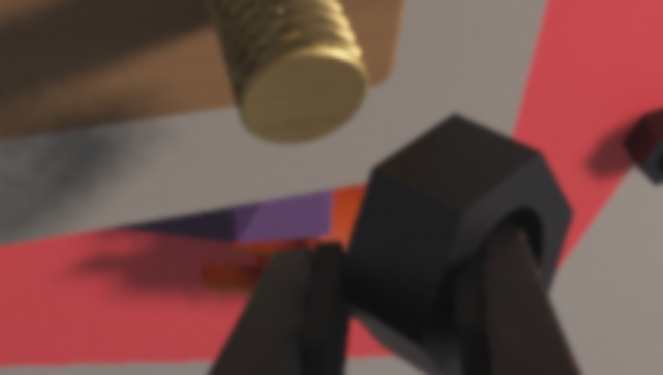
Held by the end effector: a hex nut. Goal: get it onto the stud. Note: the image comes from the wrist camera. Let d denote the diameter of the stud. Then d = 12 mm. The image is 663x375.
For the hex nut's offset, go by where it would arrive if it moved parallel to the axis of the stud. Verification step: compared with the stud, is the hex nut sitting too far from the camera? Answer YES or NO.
YES
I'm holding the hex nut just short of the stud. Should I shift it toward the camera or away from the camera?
I should shift it toward the camera.
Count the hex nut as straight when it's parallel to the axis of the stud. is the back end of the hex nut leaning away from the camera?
no
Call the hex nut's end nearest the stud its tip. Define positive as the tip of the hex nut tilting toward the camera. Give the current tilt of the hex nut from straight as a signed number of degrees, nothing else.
-7
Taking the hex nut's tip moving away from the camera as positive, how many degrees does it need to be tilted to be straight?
-7°
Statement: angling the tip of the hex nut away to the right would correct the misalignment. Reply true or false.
true
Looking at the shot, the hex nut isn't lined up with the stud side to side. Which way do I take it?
Left
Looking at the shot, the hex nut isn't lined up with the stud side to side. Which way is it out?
Right
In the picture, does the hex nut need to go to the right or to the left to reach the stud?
It needs to go to the left.
